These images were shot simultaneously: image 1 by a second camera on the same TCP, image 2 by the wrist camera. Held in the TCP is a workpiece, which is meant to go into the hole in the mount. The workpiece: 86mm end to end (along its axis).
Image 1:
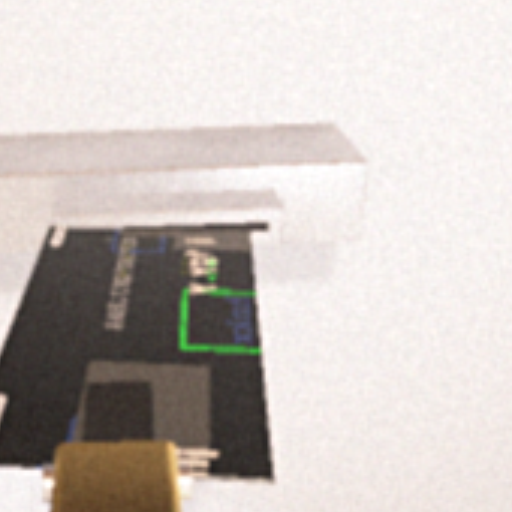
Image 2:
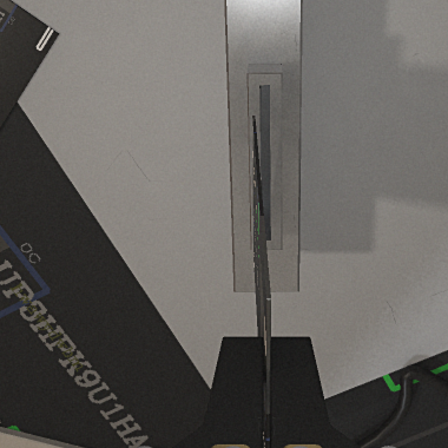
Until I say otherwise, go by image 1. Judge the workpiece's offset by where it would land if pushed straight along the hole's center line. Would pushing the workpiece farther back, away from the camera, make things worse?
No
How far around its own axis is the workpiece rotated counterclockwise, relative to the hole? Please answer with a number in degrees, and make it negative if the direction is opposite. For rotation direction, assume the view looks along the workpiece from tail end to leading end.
-1
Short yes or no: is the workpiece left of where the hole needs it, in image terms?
Yes
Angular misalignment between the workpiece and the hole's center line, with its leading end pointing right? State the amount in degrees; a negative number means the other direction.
7
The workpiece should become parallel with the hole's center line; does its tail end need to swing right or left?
Right
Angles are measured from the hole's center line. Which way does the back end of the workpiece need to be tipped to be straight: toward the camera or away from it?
The back end needs to be tipped toward the camera.
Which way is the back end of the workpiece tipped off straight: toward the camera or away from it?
The back end is tipped away from the camera.
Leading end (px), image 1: [148, 229]
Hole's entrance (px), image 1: [167, 230]
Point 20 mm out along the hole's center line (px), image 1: [173, 264]
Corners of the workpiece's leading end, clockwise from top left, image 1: [54, 225], [245, 230], [245, 233], [54, 228]
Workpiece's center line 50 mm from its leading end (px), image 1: [131, 343]
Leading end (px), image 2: [254, 190]
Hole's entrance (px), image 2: [265, 166]
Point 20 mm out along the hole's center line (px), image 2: [265, 190]
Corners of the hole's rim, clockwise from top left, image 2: [259, 85], [269, 85], [270, 240], [261, 240]
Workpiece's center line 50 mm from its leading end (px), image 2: [260, 288]
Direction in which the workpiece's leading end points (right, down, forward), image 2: [-0.05, -0.47, 0.88]
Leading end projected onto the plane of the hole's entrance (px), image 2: [254, 181]
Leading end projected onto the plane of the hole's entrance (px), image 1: [147, 218]
